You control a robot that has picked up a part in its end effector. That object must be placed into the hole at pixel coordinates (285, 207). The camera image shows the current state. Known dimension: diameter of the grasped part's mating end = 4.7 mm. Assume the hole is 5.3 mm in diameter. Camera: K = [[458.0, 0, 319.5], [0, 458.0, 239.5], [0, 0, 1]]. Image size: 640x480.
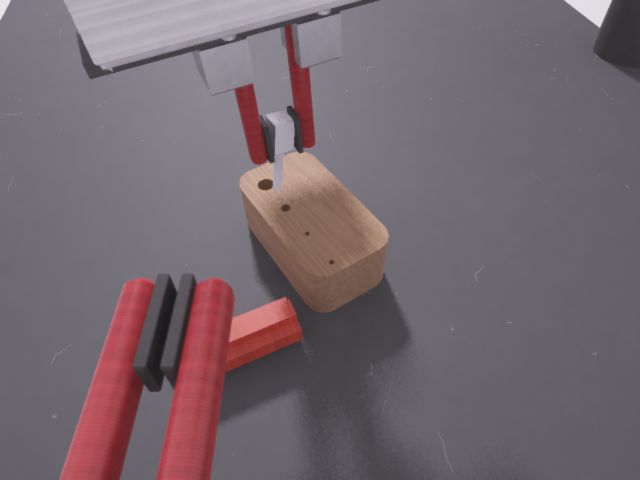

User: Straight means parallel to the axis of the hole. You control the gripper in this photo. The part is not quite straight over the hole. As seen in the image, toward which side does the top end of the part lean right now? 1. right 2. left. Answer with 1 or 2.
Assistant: 1

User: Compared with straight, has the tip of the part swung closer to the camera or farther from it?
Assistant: closer

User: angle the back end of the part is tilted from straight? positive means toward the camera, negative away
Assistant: -2°

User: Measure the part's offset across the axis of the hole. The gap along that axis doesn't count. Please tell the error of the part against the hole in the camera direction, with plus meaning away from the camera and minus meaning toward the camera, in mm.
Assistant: +7.2 mm

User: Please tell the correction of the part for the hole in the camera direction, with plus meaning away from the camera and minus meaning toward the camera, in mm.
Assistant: -7.2 mm

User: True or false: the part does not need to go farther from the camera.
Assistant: True

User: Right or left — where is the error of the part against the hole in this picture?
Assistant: Left

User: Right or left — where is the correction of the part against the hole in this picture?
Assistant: Right
